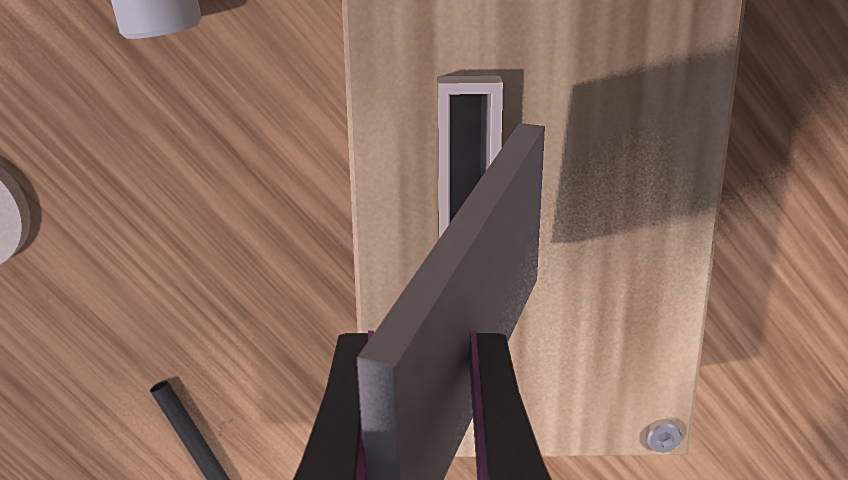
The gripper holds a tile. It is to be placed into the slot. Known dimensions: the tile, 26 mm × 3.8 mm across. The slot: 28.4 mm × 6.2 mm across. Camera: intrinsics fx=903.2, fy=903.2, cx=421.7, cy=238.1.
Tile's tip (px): (528, 204)
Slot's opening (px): (469, 183)
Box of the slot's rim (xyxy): [449, 94, 491, 266]
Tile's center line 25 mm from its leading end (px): (481, 289)
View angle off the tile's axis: 30.0°
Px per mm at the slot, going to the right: 6.4
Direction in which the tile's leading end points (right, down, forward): [0.34, -0.47, 0.81]
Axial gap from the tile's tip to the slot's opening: 0.59 cm
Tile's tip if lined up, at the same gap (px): (471, 196)
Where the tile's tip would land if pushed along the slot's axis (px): (524, 190)
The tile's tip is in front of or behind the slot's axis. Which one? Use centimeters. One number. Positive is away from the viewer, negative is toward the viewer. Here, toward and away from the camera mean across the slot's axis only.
0.31
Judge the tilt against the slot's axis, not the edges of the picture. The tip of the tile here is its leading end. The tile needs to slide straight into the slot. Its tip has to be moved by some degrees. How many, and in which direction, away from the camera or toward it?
1.7 degrees, away from the camera.
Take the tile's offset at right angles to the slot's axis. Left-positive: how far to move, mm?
8.2 mm
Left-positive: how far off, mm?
-8.2 mm
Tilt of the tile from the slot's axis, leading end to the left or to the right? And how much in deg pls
Right, 20.8°
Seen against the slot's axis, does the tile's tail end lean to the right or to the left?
Left
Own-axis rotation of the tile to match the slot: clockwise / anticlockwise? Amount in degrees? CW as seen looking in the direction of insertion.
Anticlockwise, 0.7°
